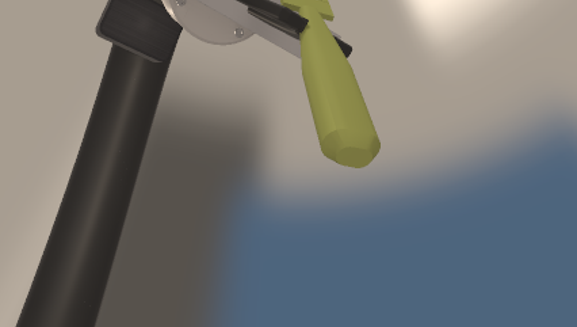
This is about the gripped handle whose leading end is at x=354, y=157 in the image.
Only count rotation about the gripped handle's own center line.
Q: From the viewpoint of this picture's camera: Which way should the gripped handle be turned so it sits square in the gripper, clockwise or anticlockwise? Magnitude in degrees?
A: 16° clockwise
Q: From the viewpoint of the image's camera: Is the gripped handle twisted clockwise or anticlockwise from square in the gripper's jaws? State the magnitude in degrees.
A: 16° anticlockwise
